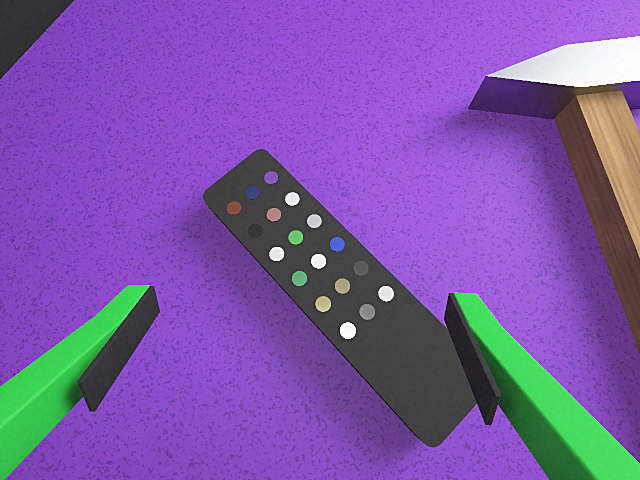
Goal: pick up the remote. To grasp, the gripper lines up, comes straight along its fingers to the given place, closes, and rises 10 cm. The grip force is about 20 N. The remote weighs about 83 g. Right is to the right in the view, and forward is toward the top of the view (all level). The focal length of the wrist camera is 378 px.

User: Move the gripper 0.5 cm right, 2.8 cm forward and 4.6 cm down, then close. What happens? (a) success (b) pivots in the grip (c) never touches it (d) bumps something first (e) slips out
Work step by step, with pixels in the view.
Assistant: Open fingertips: (217, 254) and (422, 259)
Their height above the table: 1.5 cm
Way in: clear.
The fingers overlap it by 0.8 cm from their tips.
They meet a corner or a slope.
That's too steep for friction to hold.
Answer: e

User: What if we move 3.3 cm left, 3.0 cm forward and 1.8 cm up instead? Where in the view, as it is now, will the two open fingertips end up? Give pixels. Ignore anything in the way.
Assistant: (41, 195) and (345, 200)

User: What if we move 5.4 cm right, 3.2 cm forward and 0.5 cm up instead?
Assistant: (314, 204) and (598, 209)
